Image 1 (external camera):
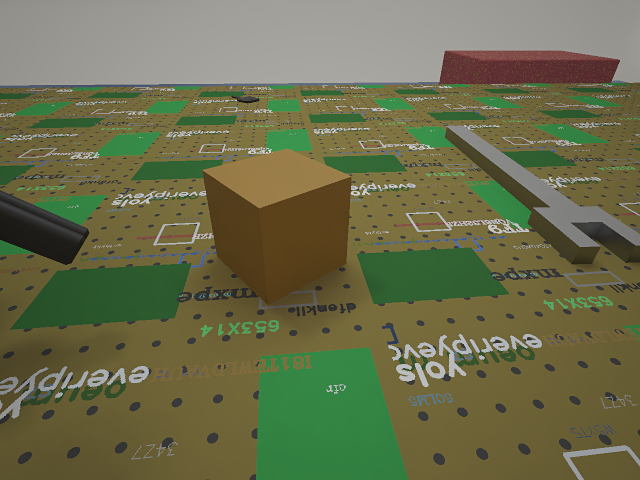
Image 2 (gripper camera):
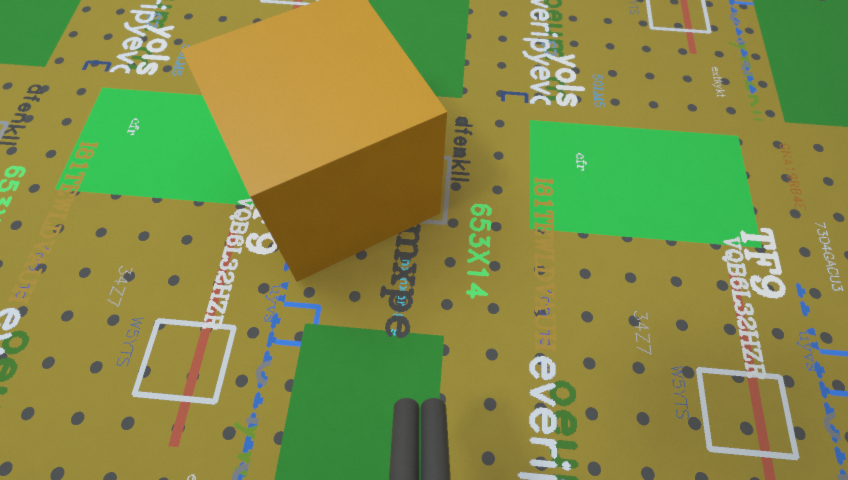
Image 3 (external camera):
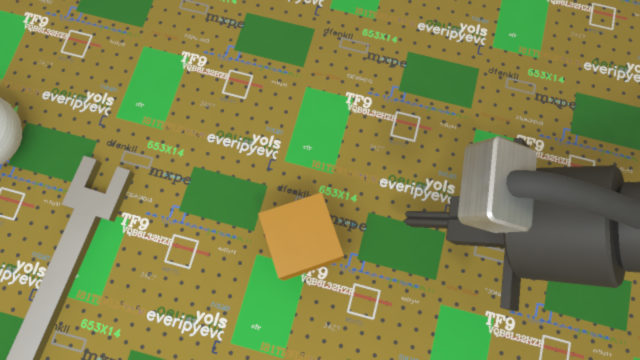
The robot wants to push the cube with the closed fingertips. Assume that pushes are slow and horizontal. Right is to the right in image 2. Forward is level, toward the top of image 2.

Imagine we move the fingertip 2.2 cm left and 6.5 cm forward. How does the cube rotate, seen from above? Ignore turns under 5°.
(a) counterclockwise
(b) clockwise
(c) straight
c

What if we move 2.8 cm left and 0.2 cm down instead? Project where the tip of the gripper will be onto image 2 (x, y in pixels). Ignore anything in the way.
[287, 421]
